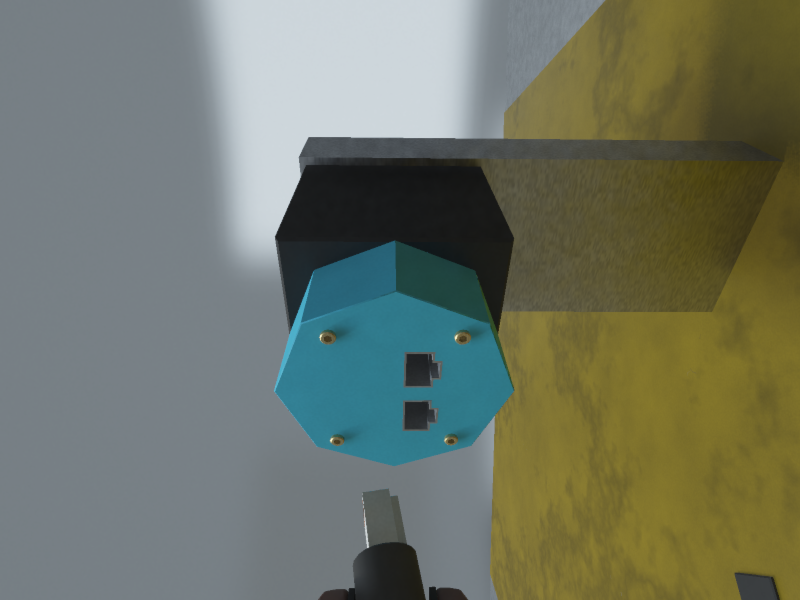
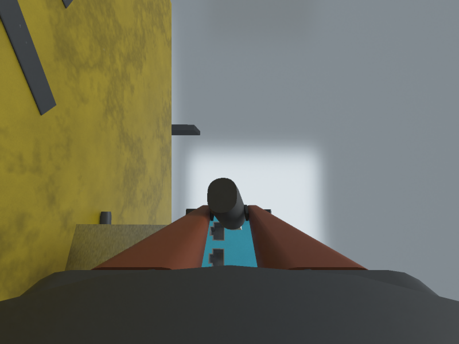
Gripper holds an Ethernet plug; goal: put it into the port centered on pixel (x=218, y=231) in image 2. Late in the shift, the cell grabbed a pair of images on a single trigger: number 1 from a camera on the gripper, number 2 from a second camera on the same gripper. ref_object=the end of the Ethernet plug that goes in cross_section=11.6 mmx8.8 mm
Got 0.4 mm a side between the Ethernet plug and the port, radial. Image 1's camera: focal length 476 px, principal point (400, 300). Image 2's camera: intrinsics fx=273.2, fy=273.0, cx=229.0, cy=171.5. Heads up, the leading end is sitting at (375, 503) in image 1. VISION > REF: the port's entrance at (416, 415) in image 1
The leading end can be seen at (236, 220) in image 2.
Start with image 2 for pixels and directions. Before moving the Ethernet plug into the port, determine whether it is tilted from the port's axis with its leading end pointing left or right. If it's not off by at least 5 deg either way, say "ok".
Right

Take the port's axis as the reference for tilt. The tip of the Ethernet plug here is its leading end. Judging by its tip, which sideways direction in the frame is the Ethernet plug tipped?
Right

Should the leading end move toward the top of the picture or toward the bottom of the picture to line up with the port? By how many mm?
Up, 0.5 mm

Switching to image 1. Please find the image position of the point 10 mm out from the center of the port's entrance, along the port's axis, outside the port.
(418, 442)

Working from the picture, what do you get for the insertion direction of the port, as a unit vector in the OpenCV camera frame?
[-0.02, -0.57, 0.82]

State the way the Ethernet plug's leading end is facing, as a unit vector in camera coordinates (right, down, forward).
[-0.17, -0.54, 0.82]

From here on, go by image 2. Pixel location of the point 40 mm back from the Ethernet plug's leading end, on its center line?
(224, 200)

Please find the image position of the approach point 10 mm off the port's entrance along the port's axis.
(218, 227)

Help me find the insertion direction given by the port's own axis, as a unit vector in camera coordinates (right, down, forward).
[0.00, 0.43, 0.90]

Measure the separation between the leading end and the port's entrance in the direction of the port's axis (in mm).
29.3 mm

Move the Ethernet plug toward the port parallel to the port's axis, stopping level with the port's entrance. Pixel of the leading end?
(235, 231)

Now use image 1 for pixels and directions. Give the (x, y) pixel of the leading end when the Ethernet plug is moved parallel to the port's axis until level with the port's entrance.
(378, 415)
